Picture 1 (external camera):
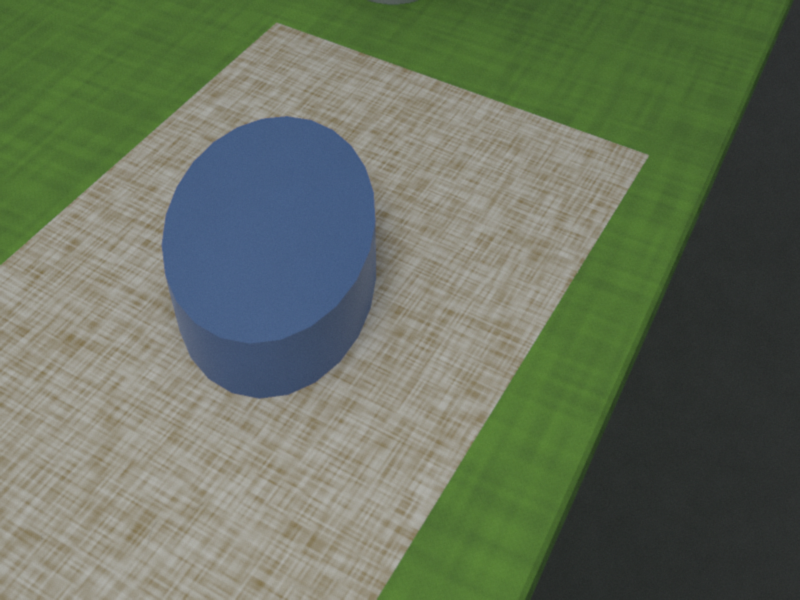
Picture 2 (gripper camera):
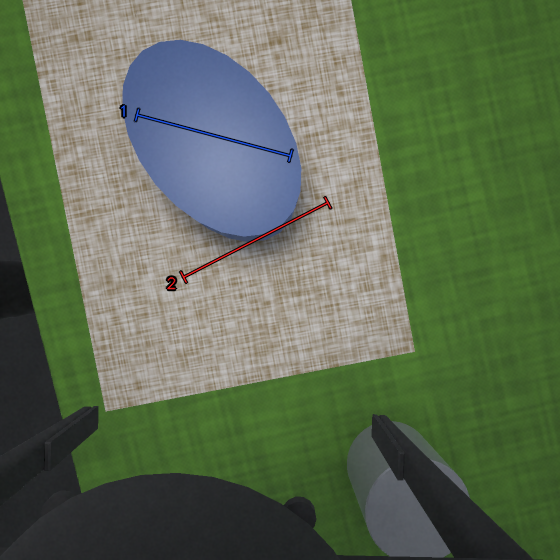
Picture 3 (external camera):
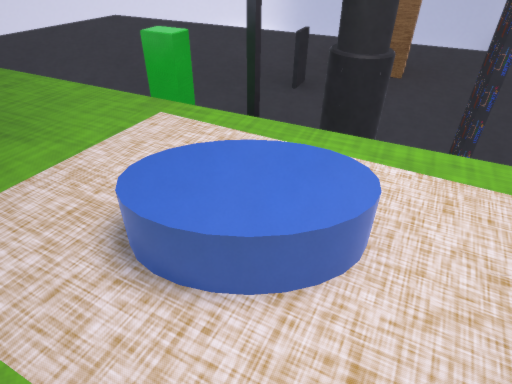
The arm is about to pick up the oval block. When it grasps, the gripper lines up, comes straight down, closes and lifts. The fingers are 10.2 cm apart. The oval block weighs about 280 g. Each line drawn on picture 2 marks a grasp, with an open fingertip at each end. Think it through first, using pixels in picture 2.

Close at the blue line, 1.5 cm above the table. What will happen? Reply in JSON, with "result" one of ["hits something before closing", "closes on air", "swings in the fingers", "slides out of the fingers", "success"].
Open fingertips: (137, 114) and (290, 155)
Way in: a finger hits the oval block at (294, 138).
Answer: {"result": "hits something before closing"}
